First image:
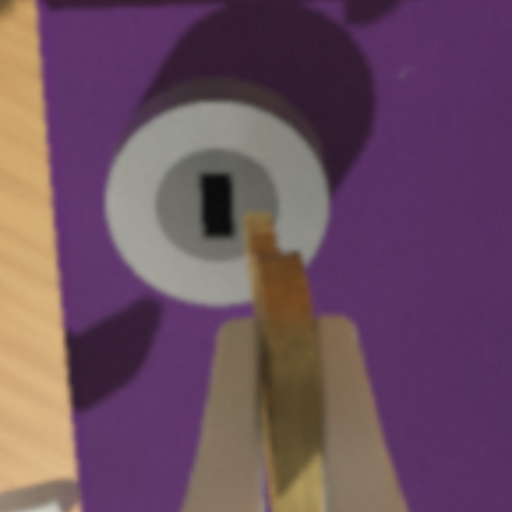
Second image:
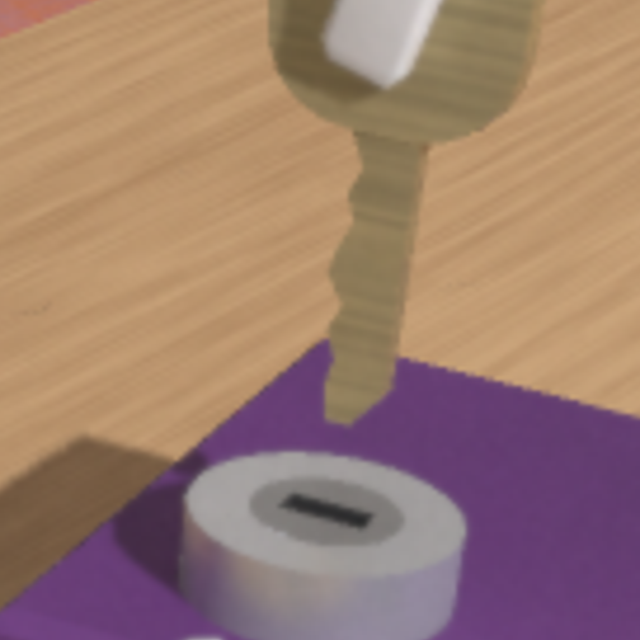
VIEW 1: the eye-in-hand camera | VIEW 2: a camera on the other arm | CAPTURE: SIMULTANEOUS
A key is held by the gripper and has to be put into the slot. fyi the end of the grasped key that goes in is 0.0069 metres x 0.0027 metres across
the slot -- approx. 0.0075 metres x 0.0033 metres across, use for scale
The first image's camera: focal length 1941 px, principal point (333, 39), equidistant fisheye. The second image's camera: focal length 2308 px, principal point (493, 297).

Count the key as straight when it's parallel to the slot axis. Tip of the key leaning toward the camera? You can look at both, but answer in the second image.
Yes
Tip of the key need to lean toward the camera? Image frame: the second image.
No
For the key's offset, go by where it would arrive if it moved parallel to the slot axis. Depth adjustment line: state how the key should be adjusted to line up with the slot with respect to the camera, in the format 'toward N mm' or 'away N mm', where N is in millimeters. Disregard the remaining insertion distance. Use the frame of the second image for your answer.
toward 4.3 mm
